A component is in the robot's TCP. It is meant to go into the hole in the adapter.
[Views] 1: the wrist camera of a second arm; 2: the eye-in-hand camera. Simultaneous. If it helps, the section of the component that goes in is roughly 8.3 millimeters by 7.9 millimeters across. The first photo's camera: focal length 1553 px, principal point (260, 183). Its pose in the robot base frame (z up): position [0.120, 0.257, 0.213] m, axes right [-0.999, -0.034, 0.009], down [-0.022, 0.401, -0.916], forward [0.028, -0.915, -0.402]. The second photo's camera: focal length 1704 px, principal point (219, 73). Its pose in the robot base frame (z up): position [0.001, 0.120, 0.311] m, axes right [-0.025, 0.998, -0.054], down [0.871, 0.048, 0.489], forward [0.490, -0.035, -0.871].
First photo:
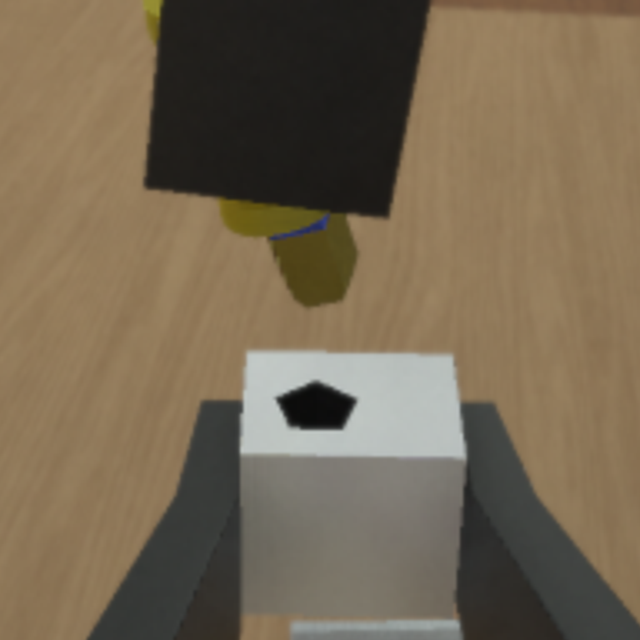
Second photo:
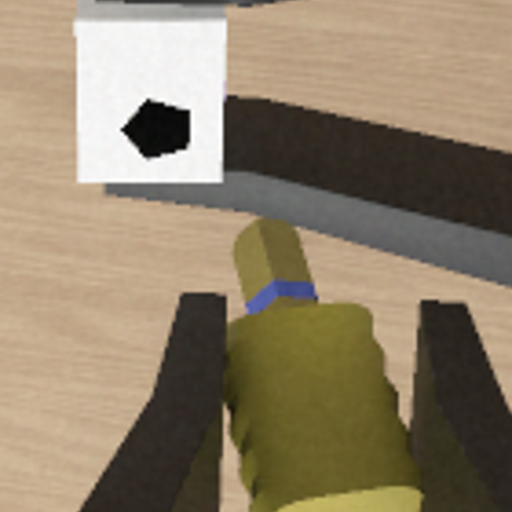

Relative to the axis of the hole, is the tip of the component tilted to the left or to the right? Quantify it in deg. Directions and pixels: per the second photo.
Left, 7.9°
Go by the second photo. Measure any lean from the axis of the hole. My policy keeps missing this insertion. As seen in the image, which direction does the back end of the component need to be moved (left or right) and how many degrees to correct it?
Left, 7.9 degrees
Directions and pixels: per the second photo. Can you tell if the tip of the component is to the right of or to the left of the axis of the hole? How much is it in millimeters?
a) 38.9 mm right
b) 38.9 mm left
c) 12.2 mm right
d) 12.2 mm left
c
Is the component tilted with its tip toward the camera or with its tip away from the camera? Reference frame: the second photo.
It's tilted 16.6° with its tip toward the camera.
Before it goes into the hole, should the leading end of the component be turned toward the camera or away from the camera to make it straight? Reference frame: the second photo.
away
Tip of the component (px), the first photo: (324, 287)
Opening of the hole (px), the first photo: (316, 406)
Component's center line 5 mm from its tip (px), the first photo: (311, 250)
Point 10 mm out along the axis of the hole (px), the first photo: (317, 334)
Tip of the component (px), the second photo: (262, 232)
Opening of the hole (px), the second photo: (158, 129)
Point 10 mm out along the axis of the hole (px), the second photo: (159, 171)
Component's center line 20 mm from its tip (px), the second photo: (301, 369)
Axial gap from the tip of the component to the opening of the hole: 24.3 mm
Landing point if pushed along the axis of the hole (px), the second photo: (250, 126)
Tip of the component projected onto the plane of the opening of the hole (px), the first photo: (320, 476)
